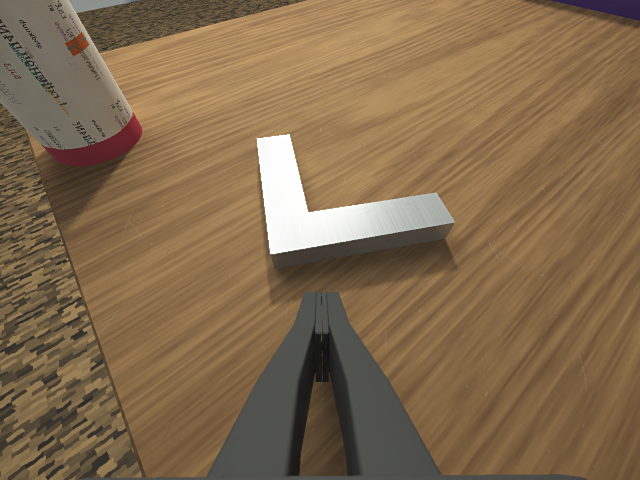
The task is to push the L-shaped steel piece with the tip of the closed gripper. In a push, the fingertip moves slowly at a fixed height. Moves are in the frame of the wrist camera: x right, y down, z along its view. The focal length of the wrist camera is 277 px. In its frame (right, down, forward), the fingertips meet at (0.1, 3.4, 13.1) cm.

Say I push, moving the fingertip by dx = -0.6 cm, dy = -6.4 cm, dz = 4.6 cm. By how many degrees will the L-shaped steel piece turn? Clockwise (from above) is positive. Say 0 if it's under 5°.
17

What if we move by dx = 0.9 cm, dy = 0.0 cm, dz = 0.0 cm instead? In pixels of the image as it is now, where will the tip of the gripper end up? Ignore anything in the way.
(340, 311)

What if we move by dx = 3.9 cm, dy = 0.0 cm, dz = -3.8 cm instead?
(437, 340)
